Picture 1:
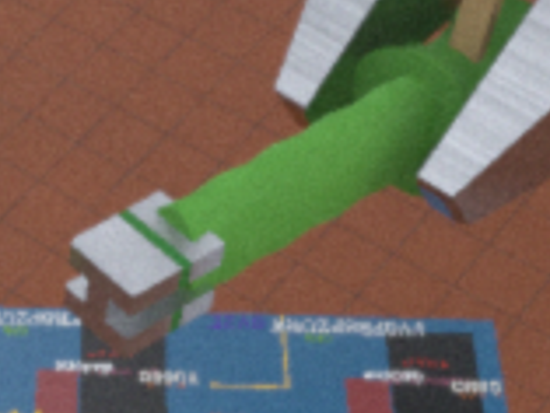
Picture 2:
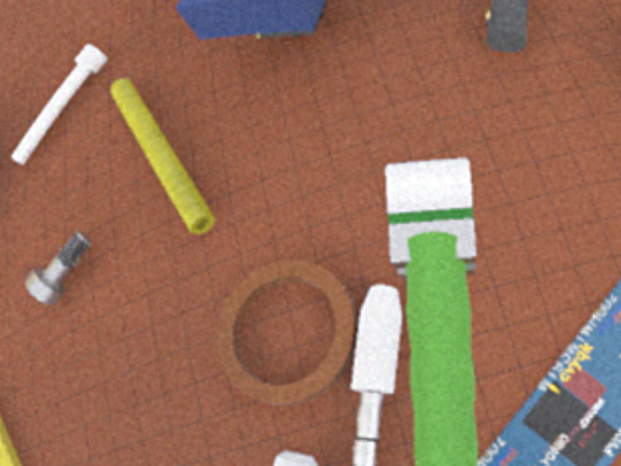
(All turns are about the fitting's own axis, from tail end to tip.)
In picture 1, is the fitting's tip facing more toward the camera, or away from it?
toward
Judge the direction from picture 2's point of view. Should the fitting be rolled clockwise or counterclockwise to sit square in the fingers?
clockwise
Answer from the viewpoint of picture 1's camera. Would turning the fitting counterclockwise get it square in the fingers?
yes
